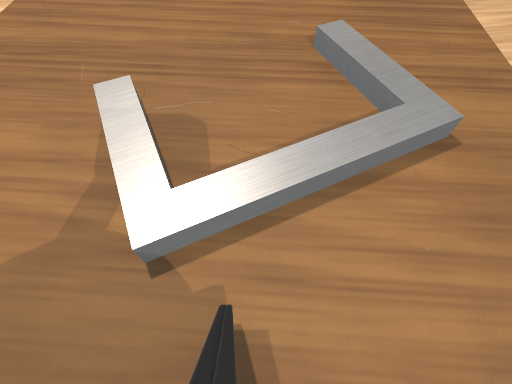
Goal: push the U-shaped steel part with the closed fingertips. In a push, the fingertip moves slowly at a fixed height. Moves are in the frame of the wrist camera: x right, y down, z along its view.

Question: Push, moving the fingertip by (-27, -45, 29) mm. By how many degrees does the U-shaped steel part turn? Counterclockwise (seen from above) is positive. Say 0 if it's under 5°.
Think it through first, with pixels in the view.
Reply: The push goes from (226, 313) to (169, 179).
In the view, it goes mostly up.
The center of mass is at (282, 129).
The push's line passes left of the center of mass.
Pushing up, left of the center of mass, turns it clockwise.
Answer: -14
